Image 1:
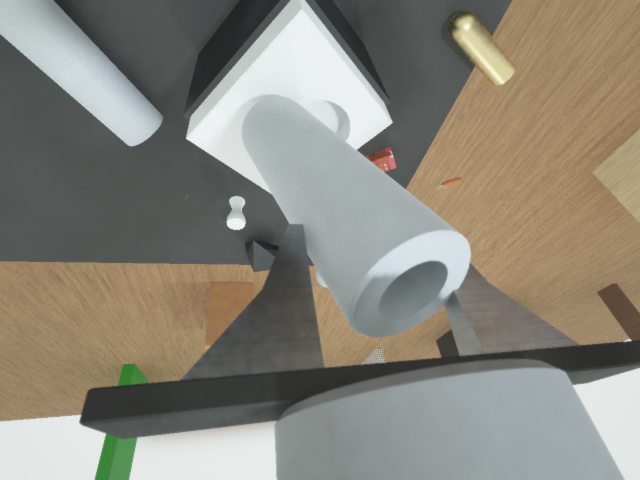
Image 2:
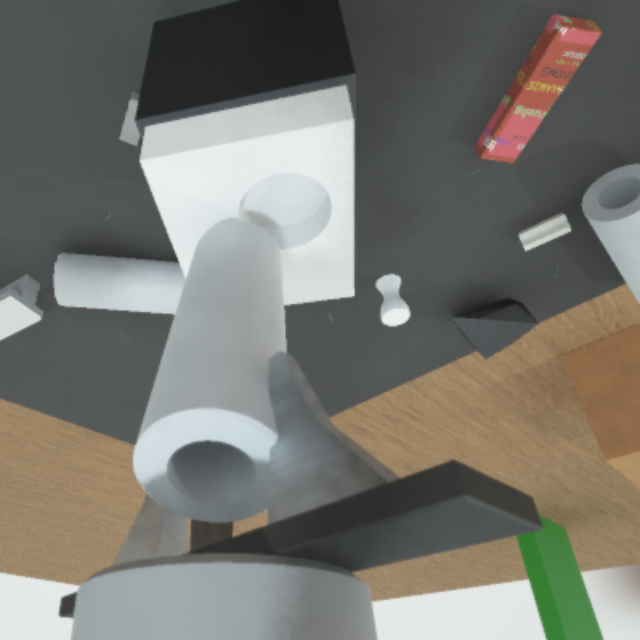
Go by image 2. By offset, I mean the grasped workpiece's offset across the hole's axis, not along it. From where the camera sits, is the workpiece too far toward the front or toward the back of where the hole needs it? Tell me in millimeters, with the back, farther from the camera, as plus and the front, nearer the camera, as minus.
+15.1 mm
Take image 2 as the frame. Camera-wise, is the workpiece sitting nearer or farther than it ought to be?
farther
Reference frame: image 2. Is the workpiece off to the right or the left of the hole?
It's off to the left.
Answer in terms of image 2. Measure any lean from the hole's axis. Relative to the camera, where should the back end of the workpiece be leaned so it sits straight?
Away from the camera
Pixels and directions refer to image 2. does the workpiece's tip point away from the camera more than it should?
yes
